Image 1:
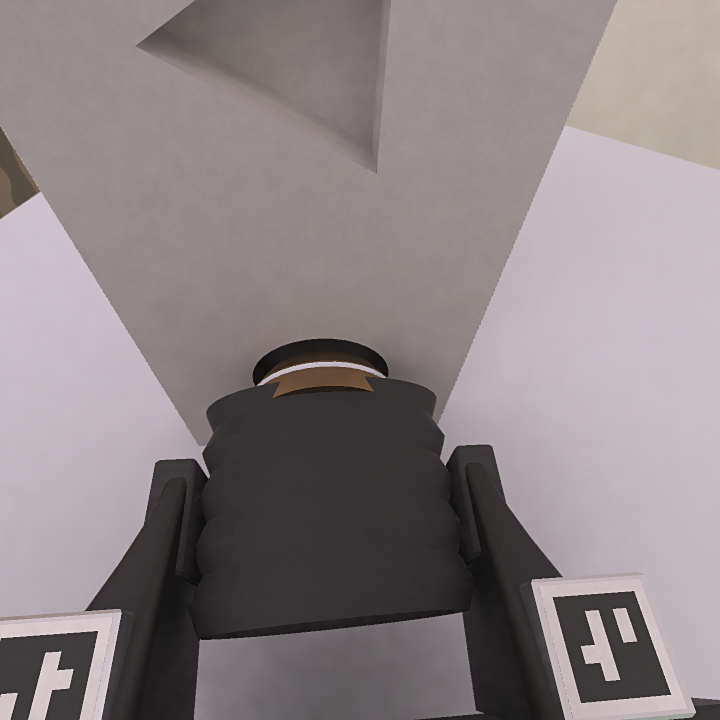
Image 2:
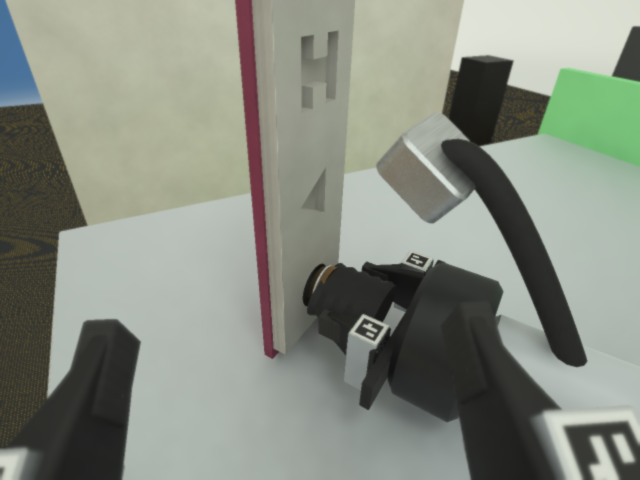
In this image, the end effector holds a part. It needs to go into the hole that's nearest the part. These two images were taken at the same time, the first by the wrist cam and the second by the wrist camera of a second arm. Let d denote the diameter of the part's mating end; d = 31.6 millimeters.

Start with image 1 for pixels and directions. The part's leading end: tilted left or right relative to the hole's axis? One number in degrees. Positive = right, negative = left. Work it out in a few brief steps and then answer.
Leading end at [322, 382]
30 mm back along its center line: [330, 514]
If it were straight, that would be at [327, 514]
The difference has a component of 2.7 px right
At about 5.14 px/mm, that's 2.7 / 5.14 = 0.5 mm
Its back end leans asin(0.5 / 30) = 1° that way, so its leading end points left
Answer: -1

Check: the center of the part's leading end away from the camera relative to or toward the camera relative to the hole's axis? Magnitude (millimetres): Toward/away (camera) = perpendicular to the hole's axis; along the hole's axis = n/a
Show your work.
Image 1: leading end at [322, 382], hole at [321, 378]
Image 2: leading end at [318, 284], hole at [315, 285]
Let g be the gap along the axis, d the offset away from image 1's camera, and s the offset to the right in image 1
s ≈ 0.2 mm
In image 1 it looks 1.0 mm out along the axis: 0.85 g + 0.52 d = 1.0
In image 2 it looks -1.2 mm across the axis (down is positive): 0.7 d - 0.71 s = -1.2
Solving: g = 2.1 mm, d = -1.5 mm
Answer: Toward, 1.5 mm
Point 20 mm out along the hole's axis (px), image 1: [324, 458]
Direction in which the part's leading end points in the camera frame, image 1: [-0.10, -0.84, 0.54]
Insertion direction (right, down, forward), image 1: [-0.08, -0.83, 0.55]
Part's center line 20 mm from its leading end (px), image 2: [343, 295]
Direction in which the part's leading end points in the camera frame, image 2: [-0.86, -0.31, 0.41]
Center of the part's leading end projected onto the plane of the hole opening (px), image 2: [315, 283]
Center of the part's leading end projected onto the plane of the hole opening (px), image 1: [322, 374]

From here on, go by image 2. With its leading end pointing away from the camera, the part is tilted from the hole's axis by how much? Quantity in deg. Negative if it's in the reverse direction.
-1
